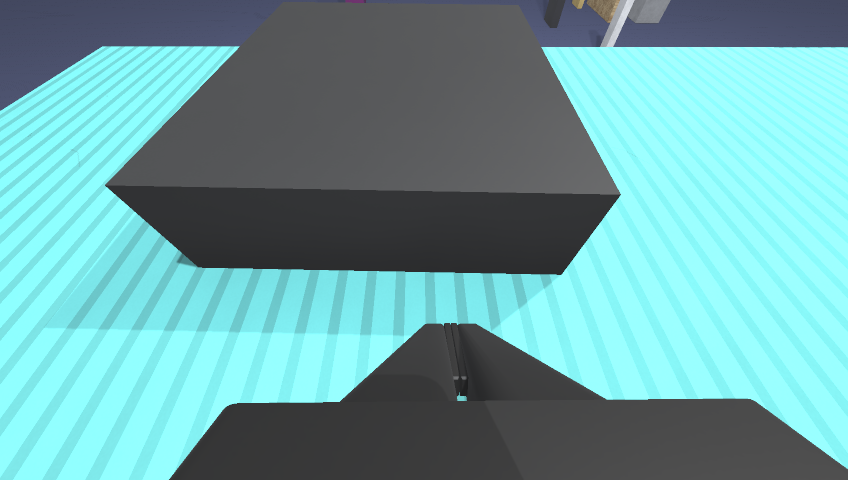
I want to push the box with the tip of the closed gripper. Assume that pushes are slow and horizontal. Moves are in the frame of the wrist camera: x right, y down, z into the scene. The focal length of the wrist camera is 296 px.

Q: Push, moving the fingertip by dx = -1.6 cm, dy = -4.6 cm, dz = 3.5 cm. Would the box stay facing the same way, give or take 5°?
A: Yes

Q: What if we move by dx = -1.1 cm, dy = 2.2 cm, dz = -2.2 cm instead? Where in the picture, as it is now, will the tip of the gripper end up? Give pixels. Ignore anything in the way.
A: [418, 437]
